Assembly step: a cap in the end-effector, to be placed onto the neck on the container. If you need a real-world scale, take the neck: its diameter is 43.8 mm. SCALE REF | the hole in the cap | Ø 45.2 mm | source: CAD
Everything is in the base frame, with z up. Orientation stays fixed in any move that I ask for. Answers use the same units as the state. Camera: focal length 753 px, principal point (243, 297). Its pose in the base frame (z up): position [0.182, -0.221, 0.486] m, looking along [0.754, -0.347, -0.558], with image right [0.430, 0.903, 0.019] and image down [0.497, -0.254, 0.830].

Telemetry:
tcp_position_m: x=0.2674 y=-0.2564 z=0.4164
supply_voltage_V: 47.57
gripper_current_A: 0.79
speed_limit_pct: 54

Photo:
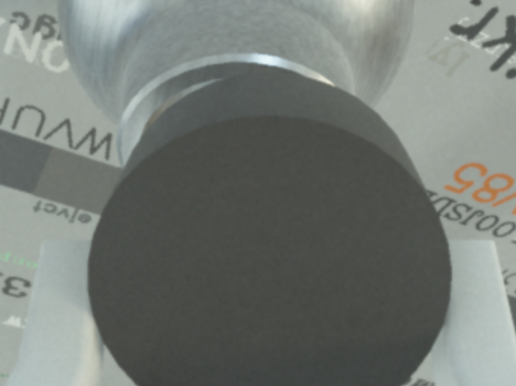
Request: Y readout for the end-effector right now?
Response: -0.2564
